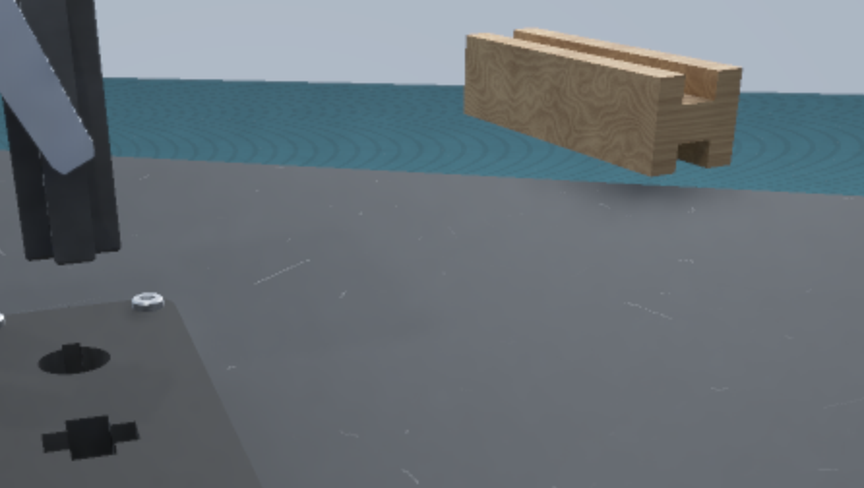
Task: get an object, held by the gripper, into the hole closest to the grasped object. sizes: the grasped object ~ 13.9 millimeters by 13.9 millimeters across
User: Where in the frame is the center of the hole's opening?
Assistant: [90, 436]

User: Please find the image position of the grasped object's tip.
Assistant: [72, 252]

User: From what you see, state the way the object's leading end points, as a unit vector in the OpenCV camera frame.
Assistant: [0.06, 0.90, 0.44]

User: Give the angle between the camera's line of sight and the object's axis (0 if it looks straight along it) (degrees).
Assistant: 75

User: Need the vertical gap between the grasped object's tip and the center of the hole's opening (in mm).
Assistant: 29.6

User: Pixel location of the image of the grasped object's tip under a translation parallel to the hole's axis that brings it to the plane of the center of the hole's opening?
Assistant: [95, 432]

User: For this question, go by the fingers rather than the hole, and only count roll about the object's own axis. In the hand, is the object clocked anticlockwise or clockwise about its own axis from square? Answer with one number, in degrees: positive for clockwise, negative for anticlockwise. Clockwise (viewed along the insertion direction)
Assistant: 0

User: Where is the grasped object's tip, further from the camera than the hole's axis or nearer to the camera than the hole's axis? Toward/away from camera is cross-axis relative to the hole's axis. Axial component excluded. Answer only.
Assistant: Further

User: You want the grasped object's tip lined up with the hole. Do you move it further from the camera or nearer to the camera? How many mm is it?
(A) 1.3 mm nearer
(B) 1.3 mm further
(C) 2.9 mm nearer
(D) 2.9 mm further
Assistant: A

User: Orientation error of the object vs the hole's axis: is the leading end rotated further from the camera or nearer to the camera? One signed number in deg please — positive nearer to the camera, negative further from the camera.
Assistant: 1
